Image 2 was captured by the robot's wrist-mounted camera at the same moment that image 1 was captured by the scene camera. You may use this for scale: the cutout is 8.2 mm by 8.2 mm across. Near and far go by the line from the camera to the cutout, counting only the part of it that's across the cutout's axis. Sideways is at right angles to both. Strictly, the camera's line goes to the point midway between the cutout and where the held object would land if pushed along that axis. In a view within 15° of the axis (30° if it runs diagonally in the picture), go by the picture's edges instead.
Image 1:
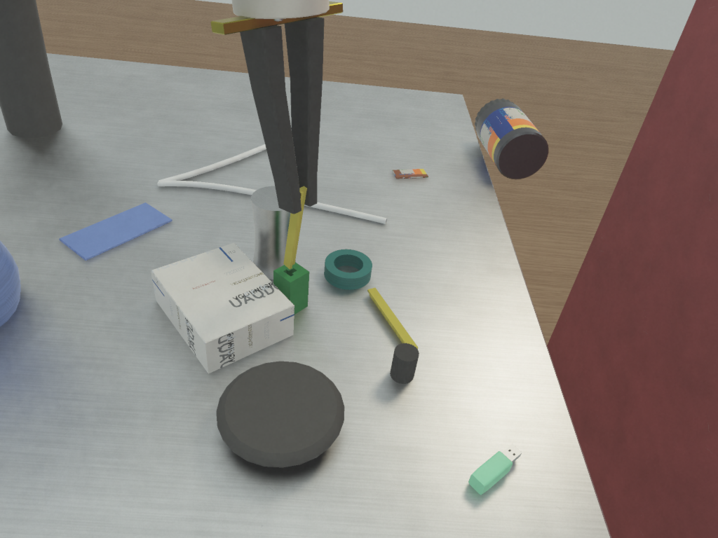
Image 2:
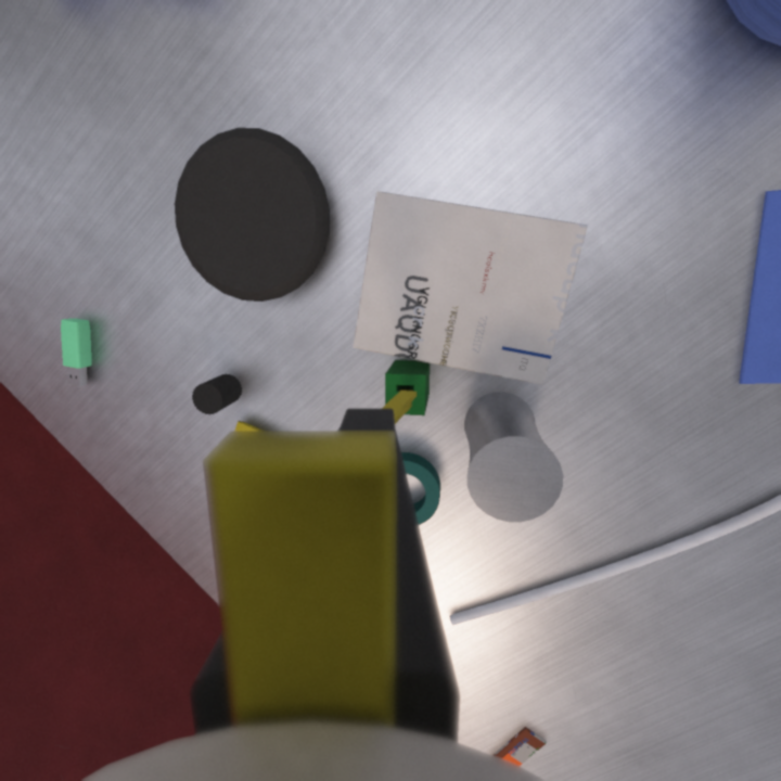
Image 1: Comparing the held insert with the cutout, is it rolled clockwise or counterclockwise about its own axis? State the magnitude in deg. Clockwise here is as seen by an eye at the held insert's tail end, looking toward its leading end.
0.0°
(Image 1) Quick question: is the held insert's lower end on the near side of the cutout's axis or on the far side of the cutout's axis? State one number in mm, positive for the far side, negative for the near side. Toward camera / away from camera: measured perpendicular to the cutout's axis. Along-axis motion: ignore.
2.4
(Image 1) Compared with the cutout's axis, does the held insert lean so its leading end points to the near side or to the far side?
far side
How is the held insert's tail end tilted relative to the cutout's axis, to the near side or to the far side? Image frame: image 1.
near side
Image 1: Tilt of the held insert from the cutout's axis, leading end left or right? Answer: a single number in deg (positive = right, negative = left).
-5.2
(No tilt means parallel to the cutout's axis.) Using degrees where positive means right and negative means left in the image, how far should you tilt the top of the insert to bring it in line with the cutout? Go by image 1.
-5.2°
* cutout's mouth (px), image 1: (291, 271)
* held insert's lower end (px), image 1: (290, 264)
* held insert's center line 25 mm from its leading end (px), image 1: (293, 241)
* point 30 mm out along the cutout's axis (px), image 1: (291, 240)
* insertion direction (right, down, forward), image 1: [-0.09, 0.78, 0.62]
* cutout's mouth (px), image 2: (404, 393)
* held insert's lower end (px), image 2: (408, 398)
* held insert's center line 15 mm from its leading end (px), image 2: (400, 406)
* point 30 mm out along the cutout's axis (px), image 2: (397, 412)
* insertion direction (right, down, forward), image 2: [0.15, -0.26, 0.95]
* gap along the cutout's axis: 4.8 mm
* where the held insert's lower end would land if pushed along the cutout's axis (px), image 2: (409, 395)
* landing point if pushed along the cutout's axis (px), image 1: (289, 269)
